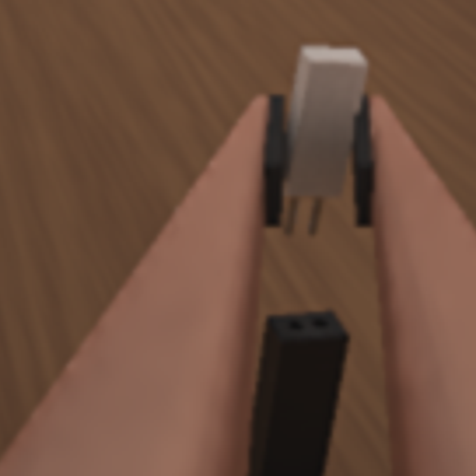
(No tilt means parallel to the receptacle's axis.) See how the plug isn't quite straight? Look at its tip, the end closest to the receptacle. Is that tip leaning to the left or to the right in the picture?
Left

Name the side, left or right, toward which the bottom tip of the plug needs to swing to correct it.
right

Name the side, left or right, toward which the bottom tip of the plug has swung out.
left

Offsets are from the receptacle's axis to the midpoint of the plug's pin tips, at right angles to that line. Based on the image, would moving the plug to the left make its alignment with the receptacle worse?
Yes

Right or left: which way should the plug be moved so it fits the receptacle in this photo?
right

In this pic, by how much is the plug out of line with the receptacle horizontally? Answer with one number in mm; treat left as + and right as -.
+3 mm

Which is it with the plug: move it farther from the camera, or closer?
Move it closer to the camera, 8 mm.
